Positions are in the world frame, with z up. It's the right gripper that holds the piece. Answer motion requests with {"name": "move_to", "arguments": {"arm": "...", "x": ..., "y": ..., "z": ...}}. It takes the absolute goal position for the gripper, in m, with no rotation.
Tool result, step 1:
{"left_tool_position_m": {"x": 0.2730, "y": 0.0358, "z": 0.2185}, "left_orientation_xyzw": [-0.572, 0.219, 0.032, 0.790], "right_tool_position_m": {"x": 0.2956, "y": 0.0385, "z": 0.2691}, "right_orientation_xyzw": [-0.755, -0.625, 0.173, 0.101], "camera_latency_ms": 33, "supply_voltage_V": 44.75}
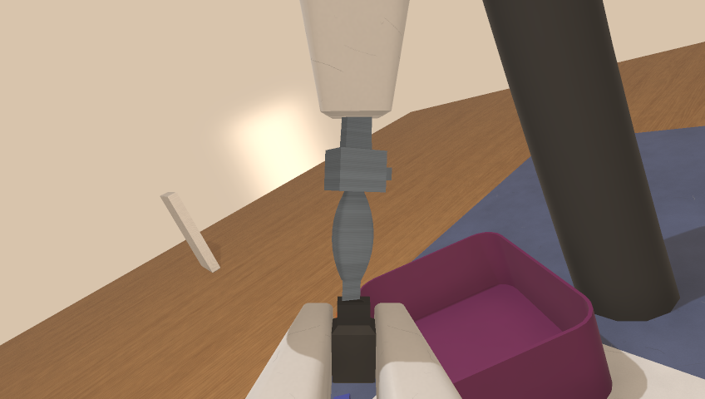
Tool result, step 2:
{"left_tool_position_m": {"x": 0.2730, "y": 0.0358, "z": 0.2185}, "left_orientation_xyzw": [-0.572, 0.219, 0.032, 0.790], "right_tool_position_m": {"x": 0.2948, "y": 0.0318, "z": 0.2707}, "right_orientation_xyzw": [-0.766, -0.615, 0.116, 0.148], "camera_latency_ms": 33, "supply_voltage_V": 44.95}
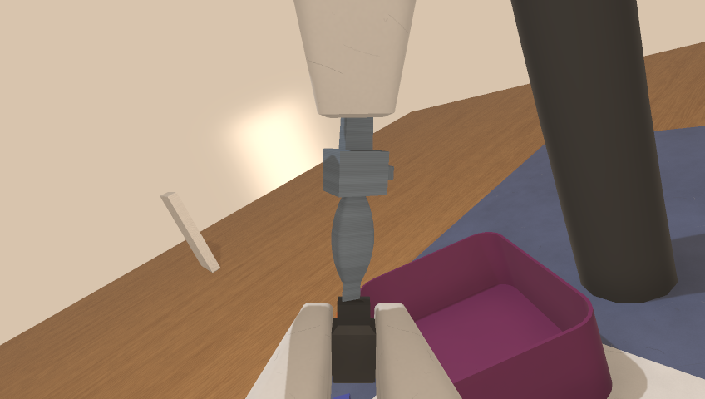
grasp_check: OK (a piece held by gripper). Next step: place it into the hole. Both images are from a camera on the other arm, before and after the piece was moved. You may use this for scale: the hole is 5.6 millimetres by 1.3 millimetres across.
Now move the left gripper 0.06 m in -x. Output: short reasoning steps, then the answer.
Now at {"x": 0.2730, "y": 0.0358, "z": 0.2185}
Move by {"x": -0.0600, "y": 0.0000, "z": 0.0000}
x: 0.2730 - 0.0600 = 0.2130
y: 0.0358 + 0.0000 = 0.0358
z: 0.2185 + 0.0000 = 0.2185
Answer: {"name": "move_to", "arguments": {"arm": "left", "x": 0.2130, "y": 0.0358, "z": 0.2185}}
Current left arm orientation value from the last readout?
[-0.572, 0.219, 0.032, 0.790]
